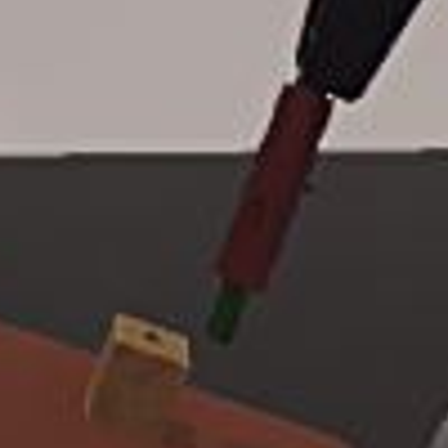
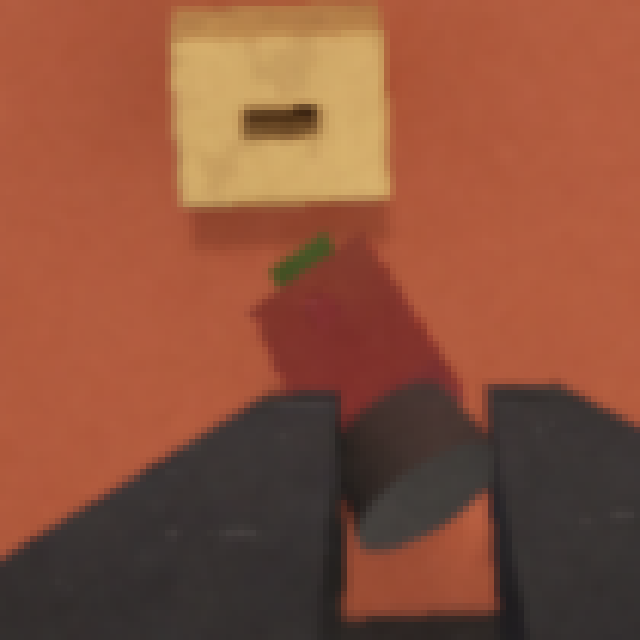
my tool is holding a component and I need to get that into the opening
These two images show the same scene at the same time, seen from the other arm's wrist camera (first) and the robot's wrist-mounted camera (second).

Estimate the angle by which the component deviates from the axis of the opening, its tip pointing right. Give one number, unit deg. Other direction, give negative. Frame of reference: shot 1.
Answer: +1
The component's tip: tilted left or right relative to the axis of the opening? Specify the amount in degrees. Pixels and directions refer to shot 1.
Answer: Right, 1°
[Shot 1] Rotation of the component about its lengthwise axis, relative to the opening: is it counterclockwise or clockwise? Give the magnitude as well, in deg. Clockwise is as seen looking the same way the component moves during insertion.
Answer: Counterclockwise, 31°
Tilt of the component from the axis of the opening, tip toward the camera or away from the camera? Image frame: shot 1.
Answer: Toward
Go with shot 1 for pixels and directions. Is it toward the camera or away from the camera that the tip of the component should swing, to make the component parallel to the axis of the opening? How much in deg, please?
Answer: Away, 6°
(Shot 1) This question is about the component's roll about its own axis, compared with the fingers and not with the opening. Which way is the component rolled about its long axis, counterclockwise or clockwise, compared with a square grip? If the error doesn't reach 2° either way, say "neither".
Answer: Counterclockwise
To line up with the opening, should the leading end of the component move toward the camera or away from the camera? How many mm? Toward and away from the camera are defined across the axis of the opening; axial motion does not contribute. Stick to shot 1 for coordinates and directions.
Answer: Toward, 2 mm
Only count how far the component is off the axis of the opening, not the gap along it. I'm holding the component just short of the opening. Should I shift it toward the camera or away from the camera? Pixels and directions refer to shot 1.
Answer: I should shift it toward the camera.
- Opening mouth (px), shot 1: x=153, y=338
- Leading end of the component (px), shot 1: x=216, y=340
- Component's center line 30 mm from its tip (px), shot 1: x=298, y=123
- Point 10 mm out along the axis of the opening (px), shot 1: x=181, y=267
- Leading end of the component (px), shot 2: x=302, y=260
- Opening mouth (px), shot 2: x=280, y=122
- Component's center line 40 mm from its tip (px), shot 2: x=406, y=453
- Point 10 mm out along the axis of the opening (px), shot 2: x=281, y=158
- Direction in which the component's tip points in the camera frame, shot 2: [-0.18, -0.34, 0.92]
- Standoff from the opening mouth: 2 mm
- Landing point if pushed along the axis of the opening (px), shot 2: x=302, y=251
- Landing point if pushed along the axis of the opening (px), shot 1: x=210, y=356
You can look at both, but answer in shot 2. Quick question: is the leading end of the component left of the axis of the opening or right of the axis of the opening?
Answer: Right
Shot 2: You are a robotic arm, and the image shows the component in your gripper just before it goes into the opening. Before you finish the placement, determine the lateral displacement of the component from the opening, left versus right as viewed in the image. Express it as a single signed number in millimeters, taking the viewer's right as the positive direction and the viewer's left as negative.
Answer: +1 mm
